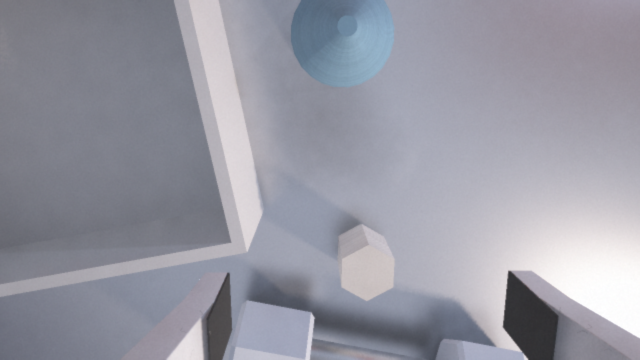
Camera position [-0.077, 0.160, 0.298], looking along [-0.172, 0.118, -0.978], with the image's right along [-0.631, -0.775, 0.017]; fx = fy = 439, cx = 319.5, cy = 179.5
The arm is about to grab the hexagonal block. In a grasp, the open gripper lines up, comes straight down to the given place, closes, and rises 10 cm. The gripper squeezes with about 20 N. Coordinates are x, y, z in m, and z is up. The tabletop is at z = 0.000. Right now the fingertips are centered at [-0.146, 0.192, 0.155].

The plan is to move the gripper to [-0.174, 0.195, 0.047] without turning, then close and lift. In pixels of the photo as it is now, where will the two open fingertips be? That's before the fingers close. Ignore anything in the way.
[289, 251] and [449, 250]

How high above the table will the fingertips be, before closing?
0.047 m

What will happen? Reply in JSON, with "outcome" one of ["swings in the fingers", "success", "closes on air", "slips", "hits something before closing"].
{"outcome": "closes on air"}

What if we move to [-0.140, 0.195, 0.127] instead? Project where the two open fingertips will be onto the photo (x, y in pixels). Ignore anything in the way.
[226, 260] and [460, 259]

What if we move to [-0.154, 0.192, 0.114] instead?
[258, 269] and [474, 267]
